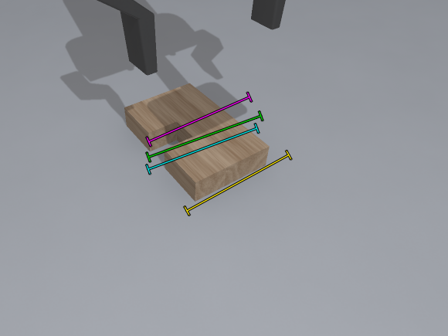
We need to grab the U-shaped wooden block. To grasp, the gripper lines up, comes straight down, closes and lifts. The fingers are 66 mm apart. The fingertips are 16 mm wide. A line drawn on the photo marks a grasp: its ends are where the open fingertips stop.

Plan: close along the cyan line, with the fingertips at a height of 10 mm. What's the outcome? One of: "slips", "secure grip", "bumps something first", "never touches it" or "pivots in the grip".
secure grip
